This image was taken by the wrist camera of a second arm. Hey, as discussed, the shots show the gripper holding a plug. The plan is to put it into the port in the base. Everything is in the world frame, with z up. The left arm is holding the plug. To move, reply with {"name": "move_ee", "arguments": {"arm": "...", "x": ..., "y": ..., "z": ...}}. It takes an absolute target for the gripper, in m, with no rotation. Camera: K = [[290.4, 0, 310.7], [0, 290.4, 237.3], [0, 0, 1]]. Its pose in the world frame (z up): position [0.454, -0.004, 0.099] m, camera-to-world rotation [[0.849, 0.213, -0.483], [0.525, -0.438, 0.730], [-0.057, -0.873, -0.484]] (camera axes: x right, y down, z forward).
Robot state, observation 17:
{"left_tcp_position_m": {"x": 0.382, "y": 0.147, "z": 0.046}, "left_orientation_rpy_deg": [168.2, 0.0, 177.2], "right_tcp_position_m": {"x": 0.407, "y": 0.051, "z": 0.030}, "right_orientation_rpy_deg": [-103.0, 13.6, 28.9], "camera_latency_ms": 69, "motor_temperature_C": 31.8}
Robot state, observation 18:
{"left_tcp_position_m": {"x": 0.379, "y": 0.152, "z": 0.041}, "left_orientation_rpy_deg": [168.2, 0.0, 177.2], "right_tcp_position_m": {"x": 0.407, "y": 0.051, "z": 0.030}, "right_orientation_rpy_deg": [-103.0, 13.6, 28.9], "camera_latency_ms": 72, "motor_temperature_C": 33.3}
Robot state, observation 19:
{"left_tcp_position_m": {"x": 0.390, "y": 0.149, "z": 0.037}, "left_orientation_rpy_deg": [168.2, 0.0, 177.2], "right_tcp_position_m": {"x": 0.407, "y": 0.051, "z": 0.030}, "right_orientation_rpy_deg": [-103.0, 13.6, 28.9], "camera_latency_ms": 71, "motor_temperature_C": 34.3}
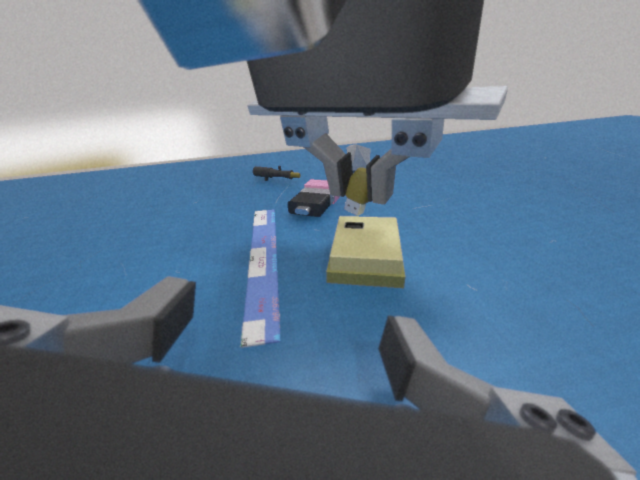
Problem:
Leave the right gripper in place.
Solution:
{"name": "move_ee", "arguments": {"arm": "right", "x": 0.407, "y": 0.051, "z": 0.030}}

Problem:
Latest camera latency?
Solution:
71 ms

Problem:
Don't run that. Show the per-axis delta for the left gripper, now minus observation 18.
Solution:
{"x": 0.011, "y": -0.003, "z": -0.004}
